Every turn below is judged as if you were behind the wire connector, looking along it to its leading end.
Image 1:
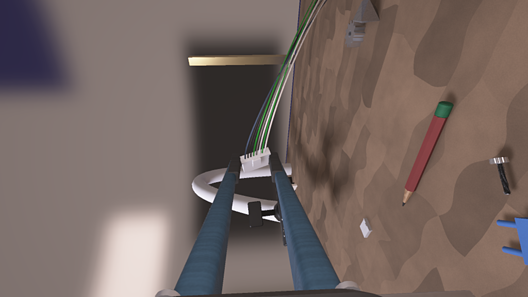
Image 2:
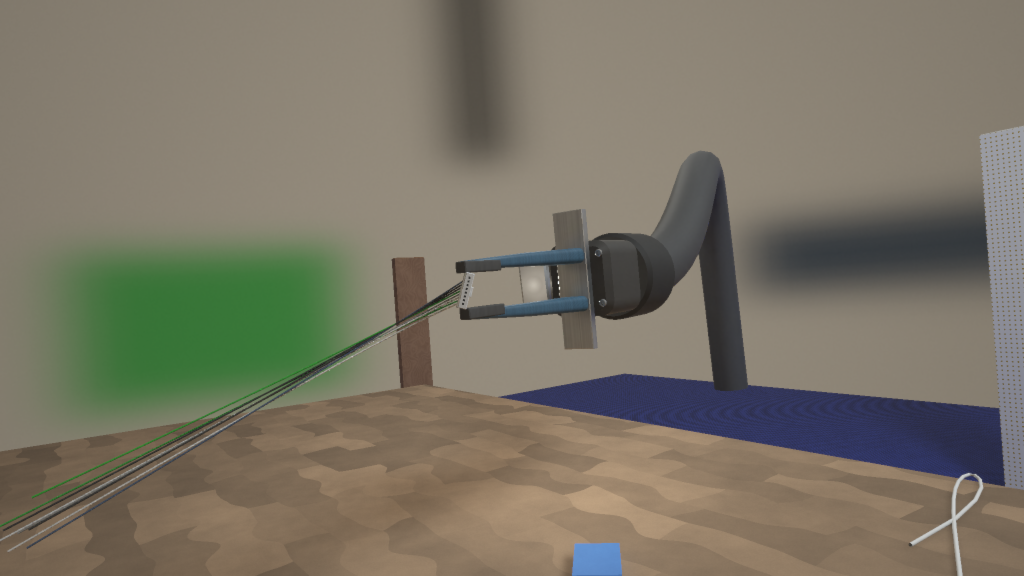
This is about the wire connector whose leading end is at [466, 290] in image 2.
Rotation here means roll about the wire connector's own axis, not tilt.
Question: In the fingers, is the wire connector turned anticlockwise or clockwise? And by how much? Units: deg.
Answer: Anticlockwise, 19°

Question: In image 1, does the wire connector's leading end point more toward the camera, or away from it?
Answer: Away
